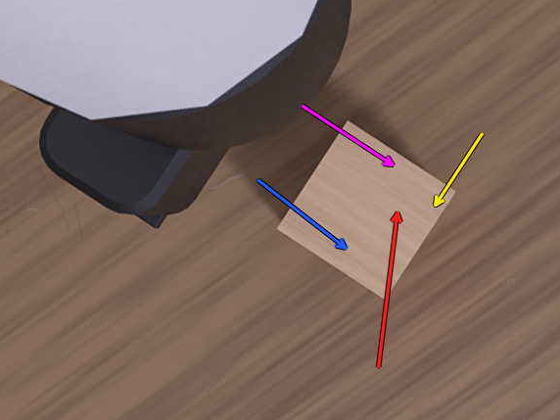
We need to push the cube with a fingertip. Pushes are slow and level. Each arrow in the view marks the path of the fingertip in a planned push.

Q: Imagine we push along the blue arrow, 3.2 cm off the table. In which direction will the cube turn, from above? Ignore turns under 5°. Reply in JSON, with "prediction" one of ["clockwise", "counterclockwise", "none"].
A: {"prediction": "counterclockwise"}
